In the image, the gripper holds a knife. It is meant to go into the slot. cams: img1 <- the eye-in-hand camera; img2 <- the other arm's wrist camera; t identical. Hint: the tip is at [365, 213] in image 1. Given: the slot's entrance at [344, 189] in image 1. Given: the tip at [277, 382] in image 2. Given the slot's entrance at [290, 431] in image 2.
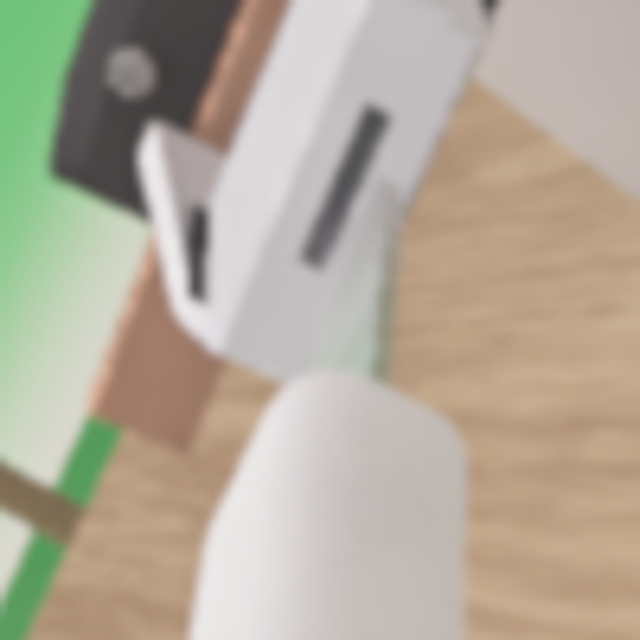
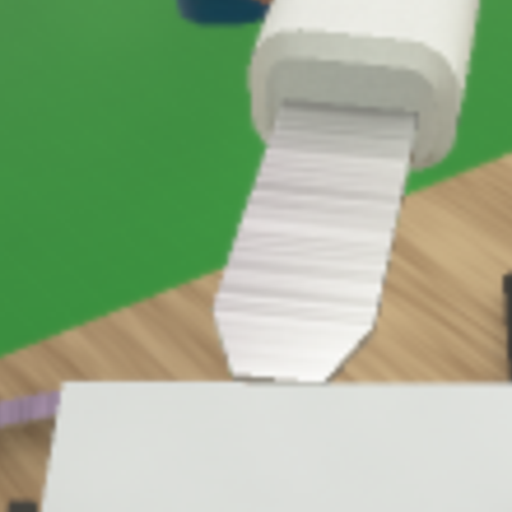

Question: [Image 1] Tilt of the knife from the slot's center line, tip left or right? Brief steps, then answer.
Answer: Tip at [365, 213]
50 mm back along its center line: [332, 546]
If it were straight, that would be at [400, 459]
The difference has a component of 79.8 px left
At about 14.24 px/mm, that's 79.8 / 14.24 = 5.6 mm
Its tail end leans asin(5.6 / 50) = 6° that way, so its tip points right
=> right

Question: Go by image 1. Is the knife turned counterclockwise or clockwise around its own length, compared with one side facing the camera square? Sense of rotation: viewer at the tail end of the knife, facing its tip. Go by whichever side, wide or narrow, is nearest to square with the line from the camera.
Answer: clockwise

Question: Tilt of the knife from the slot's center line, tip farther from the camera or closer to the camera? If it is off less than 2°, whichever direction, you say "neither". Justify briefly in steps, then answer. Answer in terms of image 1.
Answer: Tip at [365, 213]
50 mm back along its center line: [332, 546]
If it were straight, that would be at [400, 459]
The difference has a component of 81.7 px farther from the camera
At about 13.57 px/mm, that's 81.7 / 13.57 = 6.0 mm
Its tail end leans asin(6.0 / 50) = 7° that way, so its tip points closer to the camera
=> closer
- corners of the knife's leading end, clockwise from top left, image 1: [379, 174], [387, 178], [351, 251], [343, 247]
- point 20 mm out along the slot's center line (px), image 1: [354, 270]
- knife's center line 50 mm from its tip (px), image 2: [359, 80]
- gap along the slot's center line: 7.7 mm
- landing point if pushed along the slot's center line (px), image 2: [276, 442]
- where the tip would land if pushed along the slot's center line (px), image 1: [361, 183]

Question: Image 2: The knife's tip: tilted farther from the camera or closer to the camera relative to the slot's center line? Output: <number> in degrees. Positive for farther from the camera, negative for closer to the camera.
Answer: 2

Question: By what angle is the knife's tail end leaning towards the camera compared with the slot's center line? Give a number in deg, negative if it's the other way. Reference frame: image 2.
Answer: 2
